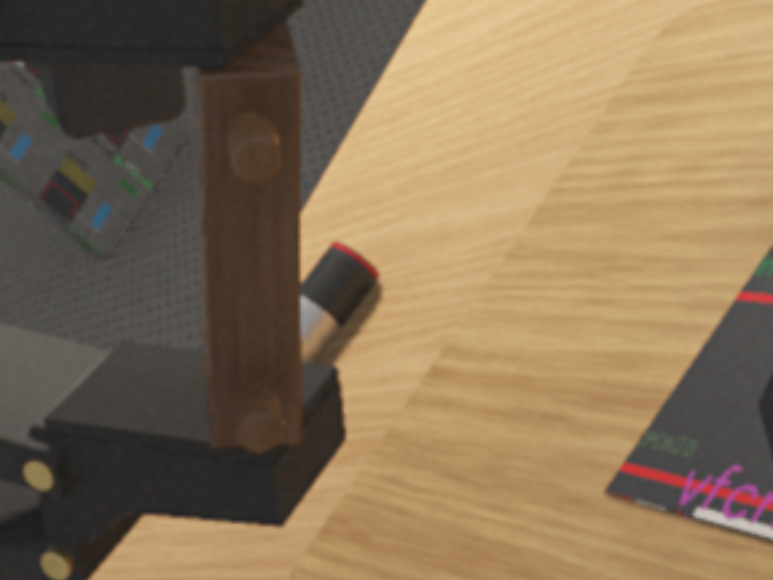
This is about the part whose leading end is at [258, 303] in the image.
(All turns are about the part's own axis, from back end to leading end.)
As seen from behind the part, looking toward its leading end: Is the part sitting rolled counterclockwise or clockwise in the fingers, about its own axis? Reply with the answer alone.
counterclockwise
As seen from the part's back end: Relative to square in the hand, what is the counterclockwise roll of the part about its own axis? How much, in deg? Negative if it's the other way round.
5
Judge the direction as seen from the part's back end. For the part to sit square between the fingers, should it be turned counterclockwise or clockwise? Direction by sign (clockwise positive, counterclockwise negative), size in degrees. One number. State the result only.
5
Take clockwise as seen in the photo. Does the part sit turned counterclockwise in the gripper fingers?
no
